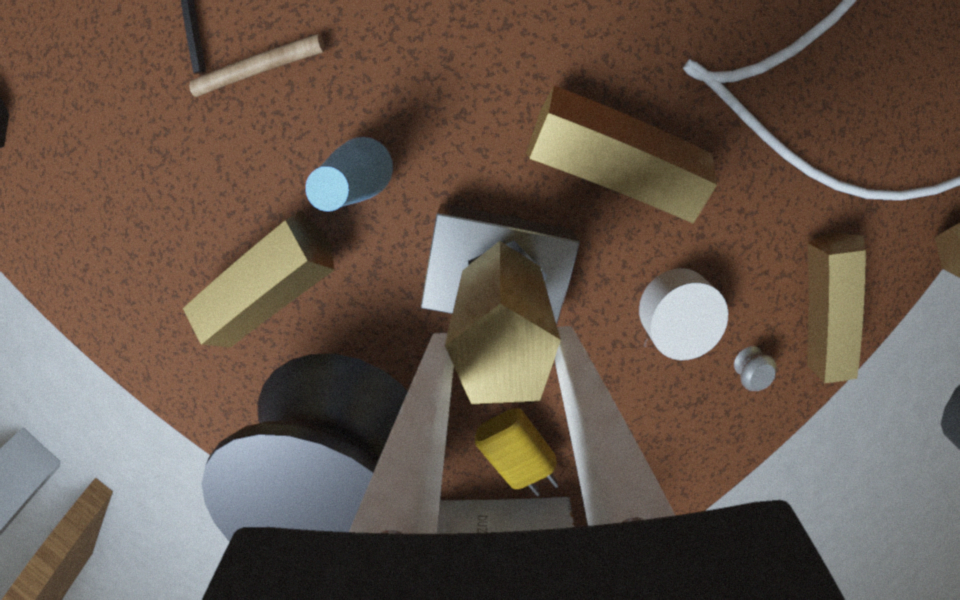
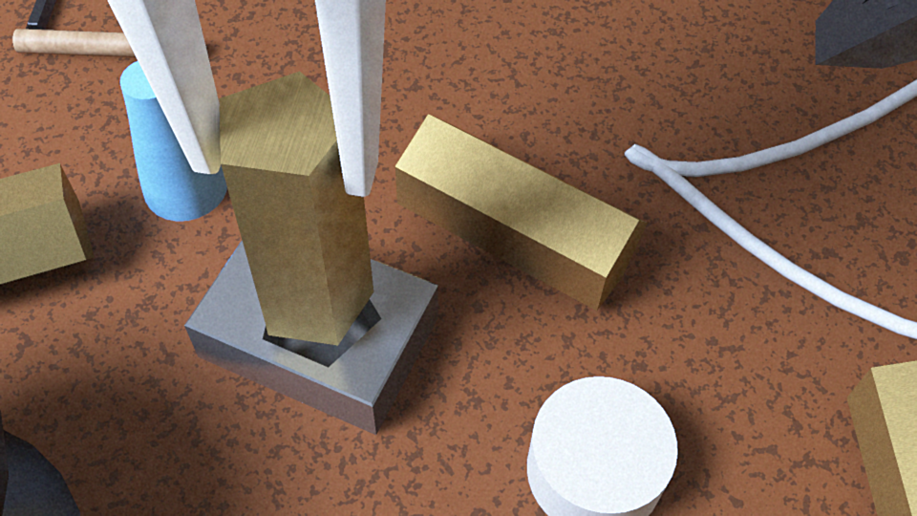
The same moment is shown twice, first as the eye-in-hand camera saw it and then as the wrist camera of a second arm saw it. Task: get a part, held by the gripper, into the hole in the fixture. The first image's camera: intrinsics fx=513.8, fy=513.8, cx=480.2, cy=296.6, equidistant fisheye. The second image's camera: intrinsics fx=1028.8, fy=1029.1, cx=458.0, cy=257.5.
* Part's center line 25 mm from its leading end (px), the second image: (305, 251)
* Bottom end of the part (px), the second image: (314, 299)
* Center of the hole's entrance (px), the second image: (319, 312)
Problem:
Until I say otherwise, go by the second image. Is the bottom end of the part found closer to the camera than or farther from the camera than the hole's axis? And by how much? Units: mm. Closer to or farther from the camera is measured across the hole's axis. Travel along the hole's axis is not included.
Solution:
2.2 mm farther
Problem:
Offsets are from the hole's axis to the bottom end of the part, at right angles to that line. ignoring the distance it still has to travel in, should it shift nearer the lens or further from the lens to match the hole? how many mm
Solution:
nearer the lens, 2.2 mm
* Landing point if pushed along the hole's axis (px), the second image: (316, 306)
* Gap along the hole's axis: 4.5 mm
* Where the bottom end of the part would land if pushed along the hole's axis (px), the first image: (501, 277)
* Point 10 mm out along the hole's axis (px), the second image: (316, 295)
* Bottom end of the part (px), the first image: (501, 280)
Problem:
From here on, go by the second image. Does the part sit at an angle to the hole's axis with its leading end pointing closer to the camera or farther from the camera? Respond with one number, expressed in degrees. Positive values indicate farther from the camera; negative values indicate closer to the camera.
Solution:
-3
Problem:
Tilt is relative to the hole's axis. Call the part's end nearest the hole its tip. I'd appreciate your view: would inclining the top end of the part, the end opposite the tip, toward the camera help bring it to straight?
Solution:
Yes
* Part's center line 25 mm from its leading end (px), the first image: (502, 299)
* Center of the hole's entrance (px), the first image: (505, 280)
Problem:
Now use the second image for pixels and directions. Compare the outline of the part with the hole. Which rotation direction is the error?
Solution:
Counterclockwise
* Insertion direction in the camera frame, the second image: [-0.02, 0.53, 0.85]
